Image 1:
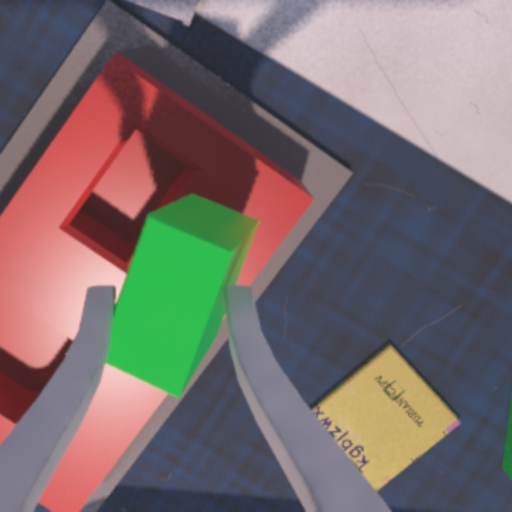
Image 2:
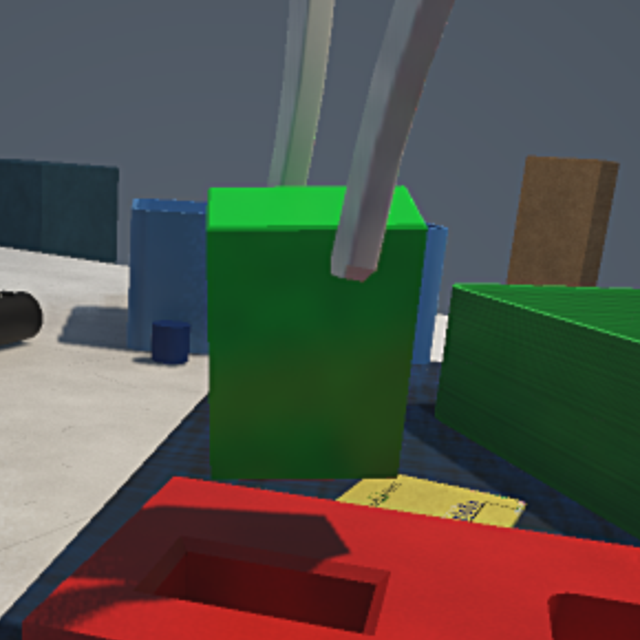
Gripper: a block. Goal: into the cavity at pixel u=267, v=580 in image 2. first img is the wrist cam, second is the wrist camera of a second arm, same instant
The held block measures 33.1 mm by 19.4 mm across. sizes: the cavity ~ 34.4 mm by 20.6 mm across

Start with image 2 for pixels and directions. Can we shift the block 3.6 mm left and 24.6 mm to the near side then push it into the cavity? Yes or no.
No. Swing the block's rear end 2° right and 16° to the far side, pivoting on its leading end. Roll it 16° clockwise, as seen from its rear end. Then make that move, and push it straight in.
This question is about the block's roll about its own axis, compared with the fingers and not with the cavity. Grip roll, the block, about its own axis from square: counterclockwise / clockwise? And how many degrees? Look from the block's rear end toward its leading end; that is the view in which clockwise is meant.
clockwise, 20°
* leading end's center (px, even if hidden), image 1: (204, 263)
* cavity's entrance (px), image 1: (130, 199)
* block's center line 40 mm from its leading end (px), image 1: (170, 298)
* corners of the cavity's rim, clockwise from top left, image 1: (135, 130), (194, 171), (126, 265), (67, 226)
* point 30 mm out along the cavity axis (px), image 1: (124, 231)
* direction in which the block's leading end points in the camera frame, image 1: [0.23, 0.03, 0.97]
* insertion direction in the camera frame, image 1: [0.00, -0.13, 0.99]
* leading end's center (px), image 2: (299, 451)
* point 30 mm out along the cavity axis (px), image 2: (282, 406)
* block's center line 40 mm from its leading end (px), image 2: (309, 244)
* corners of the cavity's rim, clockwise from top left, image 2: (187, 541), (378, 573), (362, 627), (149, 588)
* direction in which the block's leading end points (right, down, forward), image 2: [0.01, 0.83, 0.56]
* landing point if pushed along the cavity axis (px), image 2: (292, 527)
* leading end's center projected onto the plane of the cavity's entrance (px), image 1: (202, 245)
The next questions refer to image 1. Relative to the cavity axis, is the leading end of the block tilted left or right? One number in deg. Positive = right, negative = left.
14
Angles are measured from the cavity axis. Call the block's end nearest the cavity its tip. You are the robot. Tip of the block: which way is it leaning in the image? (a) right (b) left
a
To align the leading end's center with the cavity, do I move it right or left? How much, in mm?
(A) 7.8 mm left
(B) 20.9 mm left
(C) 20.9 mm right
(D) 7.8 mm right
B
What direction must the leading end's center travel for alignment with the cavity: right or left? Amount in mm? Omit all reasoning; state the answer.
left, 20.9 mm
